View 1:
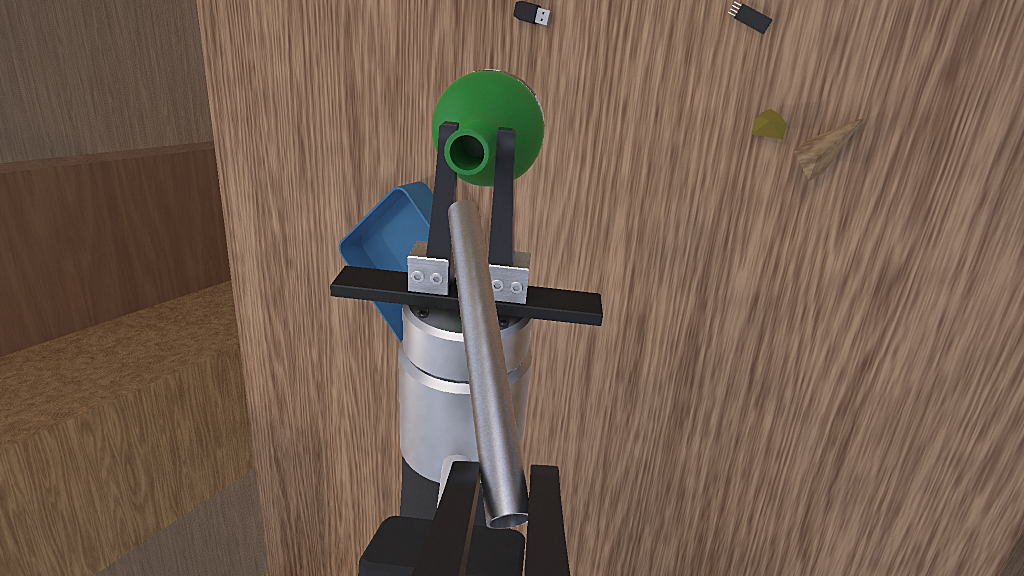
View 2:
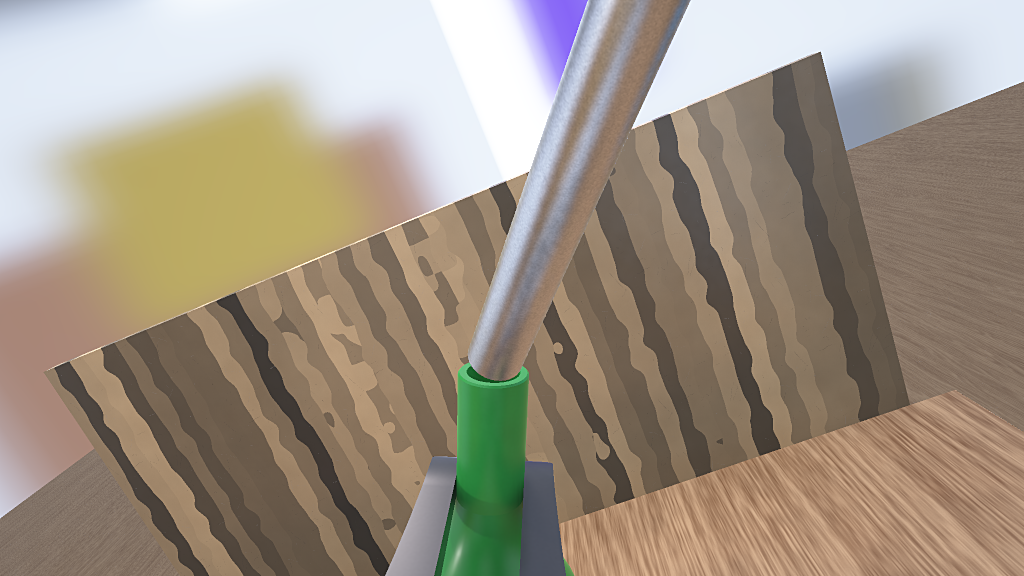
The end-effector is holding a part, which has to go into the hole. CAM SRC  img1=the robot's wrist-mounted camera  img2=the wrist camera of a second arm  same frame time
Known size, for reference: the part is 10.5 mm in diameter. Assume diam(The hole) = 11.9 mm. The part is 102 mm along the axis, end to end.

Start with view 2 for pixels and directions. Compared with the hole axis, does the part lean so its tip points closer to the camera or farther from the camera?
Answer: Farther
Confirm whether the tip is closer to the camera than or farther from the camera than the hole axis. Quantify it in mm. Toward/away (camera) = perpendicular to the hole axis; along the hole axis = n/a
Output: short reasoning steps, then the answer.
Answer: Tip at (495, 357), hole at (493, 371)
Gap along the axis ≈ 10.6 mm
Pushed straight in, it lands at (493, 409)
Its miss has a component of 37.2 px closer to the camera
Scale that way ≈ 2.09 px/mm
Offset = 37.2 / 2.09 = 17.8 mm
So: 17.8 mm closer
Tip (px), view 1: (463, 211)
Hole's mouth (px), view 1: (466, 152)
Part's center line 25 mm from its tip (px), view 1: (471, 267)
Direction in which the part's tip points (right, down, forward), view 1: [-0.16, -0.77, 0.61]
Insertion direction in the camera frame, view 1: [0.05, -0.37, 0.93]
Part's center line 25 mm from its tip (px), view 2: (533, 261)
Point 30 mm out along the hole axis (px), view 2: (497, 237)
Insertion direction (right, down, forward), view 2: [-0.04, 0.96, 0.26]
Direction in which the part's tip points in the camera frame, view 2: [-0.27, 0.68, 0.68]
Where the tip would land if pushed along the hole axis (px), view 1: (467, 204)
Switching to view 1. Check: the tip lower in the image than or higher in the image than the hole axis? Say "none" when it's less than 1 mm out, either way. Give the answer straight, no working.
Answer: Lower
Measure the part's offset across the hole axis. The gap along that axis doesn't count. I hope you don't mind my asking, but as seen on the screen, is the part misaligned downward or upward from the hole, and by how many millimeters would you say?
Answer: Downward, 17.8 mm
